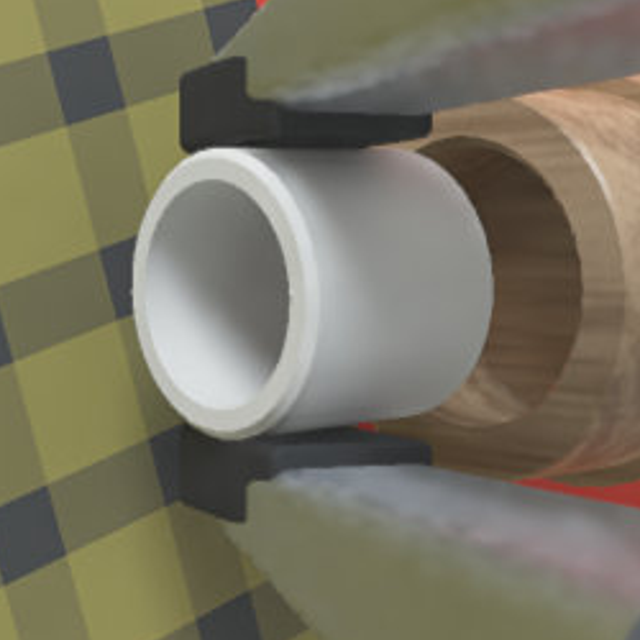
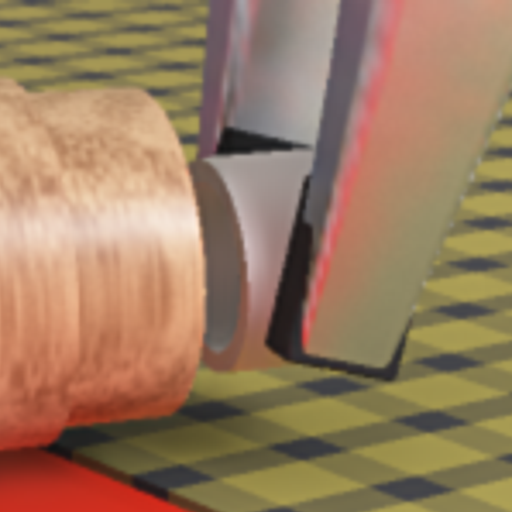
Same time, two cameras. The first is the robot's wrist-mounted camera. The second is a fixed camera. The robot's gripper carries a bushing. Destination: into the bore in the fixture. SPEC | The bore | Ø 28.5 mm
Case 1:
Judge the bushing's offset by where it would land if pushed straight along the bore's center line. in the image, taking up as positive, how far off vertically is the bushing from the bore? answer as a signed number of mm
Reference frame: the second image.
-2 mm
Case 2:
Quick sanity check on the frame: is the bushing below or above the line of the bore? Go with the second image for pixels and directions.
Below
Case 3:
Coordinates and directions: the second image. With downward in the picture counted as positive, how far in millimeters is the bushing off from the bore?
+2 mm
